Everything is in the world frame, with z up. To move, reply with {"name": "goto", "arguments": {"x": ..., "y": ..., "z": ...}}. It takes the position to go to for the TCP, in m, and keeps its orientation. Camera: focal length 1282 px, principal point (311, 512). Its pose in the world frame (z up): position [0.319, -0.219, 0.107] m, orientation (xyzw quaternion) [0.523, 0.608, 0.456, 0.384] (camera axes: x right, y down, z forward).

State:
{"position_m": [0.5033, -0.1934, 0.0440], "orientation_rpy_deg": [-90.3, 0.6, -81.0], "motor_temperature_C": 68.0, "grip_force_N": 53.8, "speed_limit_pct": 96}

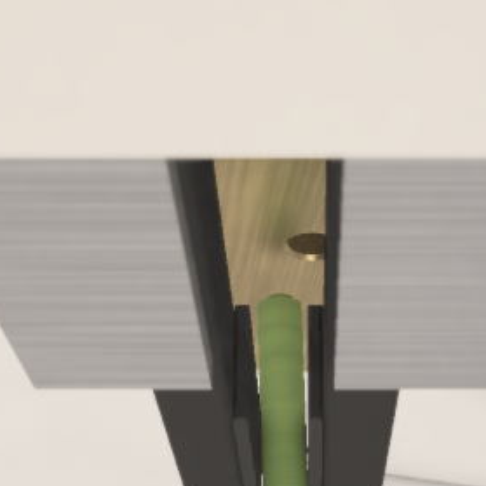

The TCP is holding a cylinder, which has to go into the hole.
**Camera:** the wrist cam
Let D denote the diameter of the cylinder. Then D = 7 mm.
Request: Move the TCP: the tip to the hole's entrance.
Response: {"name": "goto", "arguments": {"x": 0.4943, "y": -0.1895, "z": 0.0391}}
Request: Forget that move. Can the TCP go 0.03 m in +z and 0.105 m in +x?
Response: {"name": "goto", "arguments": {"x": 0.6083, "y": -0.1934, "z": 0.0740}}
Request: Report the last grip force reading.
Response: 53.8 N
